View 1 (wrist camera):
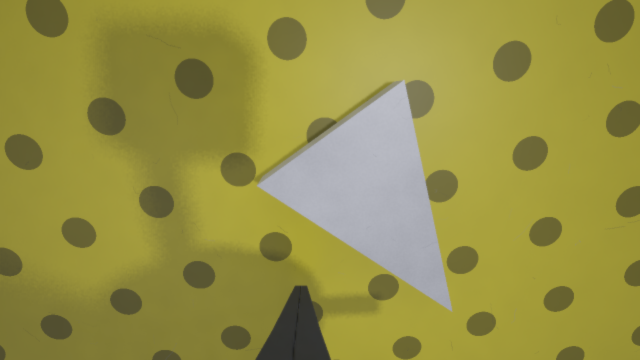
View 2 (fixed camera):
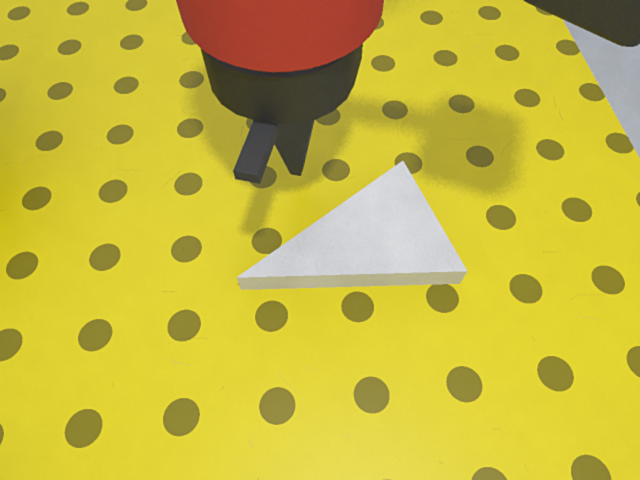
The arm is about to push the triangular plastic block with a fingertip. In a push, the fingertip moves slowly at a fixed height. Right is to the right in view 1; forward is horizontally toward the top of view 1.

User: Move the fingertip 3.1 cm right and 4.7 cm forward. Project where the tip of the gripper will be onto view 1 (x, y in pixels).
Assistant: [369, 196]

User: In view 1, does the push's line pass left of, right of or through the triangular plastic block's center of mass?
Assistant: Through it

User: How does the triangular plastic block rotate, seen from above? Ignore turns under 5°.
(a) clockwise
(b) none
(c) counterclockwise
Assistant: b

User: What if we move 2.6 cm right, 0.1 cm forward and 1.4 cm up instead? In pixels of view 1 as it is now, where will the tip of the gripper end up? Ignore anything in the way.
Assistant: [359, 306]
